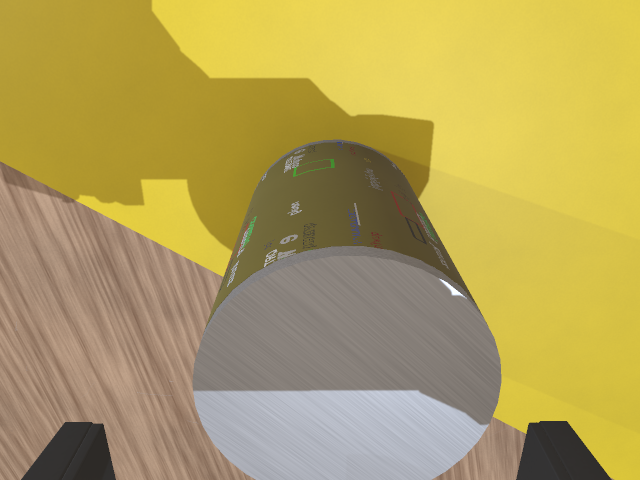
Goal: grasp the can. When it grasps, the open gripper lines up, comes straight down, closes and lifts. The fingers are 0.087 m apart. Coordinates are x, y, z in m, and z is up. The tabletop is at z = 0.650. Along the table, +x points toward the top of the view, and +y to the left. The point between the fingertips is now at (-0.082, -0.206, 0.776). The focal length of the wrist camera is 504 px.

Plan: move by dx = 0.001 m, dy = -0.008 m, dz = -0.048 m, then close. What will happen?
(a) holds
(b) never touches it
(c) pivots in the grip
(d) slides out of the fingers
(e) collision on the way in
a

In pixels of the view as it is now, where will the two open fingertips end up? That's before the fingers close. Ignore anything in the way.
(198, 326) and (489, 326)

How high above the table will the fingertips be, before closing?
0.079 m

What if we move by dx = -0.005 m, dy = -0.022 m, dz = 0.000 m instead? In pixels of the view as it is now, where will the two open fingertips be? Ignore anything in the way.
(220, 475) and (619, 473)

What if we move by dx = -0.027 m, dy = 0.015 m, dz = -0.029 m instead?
(113, 448) and (417, 447)

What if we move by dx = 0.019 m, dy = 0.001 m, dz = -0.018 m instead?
(124, 332) and (501, 331)

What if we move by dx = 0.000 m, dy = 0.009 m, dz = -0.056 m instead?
(148, 315) and (425, 314)
